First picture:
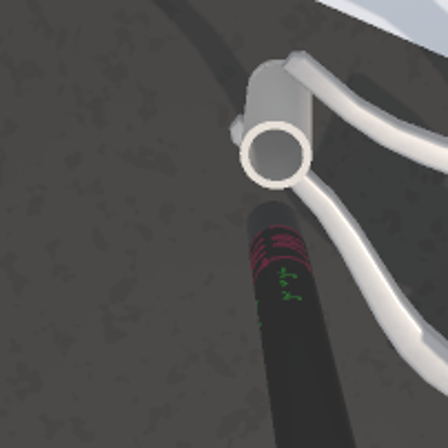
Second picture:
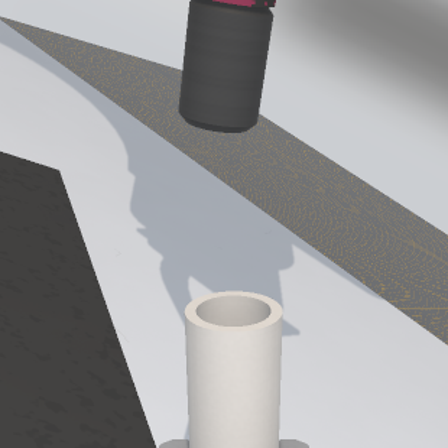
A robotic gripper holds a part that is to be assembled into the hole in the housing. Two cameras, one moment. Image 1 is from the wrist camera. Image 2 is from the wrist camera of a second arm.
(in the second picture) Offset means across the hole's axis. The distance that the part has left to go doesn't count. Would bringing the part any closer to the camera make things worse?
Yes

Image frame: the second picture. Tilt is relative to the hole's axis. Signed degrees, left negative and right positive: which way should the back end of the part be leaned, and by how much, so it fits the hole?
-8°

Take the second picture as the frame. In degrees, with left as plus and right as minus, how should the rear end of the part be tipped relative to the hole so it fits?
+8°
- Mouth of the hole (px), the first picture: (275, 155)
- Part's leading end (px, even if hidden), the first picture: (272, 226)
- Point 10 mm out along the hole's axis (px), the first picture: (274, 175)
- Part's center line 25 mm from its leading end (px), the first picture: (282, 273)
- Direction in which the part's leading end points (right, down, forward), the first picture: [-0.13, -0.51, 0.85]
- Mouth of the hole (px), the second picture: (233, 310)
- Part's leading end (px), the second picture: (216, 124)
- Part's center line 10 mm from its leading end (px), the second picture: (227, 41)
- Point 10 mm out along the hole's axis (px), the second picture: (233, 246)
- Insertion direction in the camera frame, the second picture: [0.00, 0.85, 0.52]
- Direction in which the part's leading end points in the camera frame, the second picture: [-0.14, 0.85, 0.52]
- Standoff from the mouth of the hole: 27.3 mm
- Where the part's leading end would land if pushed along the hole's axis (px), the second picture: (219, 315)
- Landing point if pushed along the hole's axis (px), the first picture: (276, 168)

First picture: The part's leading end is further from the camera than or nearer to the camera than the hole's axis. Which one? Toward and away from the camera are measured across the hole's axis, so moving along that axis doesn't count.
Further

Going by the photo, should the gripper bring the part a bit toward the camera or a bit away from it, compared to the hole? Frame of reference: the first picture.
A bit toward the camera, 2.7 mm.

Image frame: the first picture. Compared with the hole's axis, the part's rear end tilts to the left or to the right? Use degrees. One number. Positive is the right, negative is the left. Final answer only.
5

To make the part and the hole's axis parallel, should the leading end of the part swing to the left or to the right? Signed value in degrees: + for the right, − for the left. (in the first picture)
5
